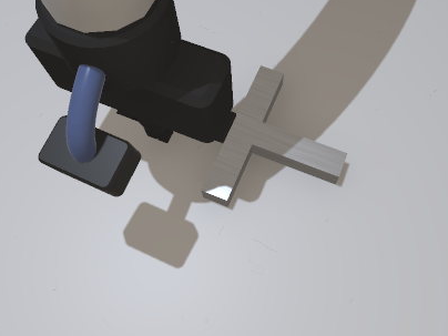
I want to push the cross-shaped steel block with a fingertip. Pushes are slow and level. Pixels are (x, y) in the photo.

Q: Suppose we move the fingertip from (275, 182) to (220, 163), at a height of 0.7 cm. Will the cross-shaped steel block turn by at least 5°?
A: Yes.
